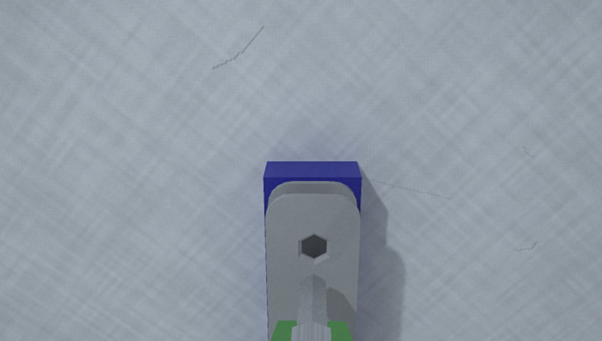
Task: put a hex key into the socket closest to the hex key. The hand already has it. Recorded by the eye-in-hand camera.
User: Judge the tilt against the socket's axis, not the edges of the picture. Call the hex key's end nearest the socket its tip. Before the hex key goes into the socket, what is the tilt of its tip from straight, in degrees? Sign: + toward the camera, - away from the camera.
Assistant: -4°
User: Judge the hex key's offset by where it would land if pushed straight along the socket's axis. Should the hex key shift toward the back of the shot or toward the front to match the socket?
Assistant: Toward the front
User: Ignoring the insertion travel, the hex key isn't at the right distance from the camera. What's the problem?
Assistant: It's too far from the camera.
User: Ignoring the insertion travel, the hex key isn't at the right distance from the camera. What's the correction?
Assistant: Bring it closer to the camera.
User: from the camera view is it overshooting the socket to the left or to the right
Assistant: to the left
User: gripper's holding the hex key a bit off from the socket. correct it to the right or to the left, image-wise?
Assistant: to the right
